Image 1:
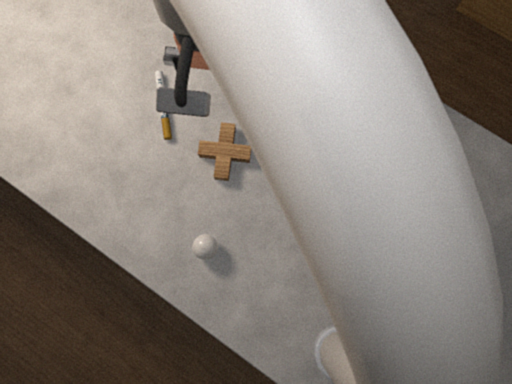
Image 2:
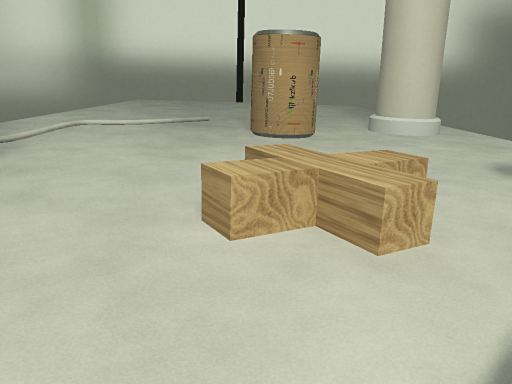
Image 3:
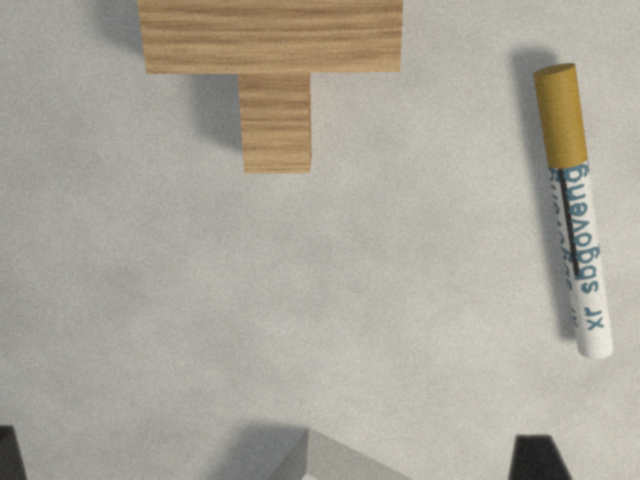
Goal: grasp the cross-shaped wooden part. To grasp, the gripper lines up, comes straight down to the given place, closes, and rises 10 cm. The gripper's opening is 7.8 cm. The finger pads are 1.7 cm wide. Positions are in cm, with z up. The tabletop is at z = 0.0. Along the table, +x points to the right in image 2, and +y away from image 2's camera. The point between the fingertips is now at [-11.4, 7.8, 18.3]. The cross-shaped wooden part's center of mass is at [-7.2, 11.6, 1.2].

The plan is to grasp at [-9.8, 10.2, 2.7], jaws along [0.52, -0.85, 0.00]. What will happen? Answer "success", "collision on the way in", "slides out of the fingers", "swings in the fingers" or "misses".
misses
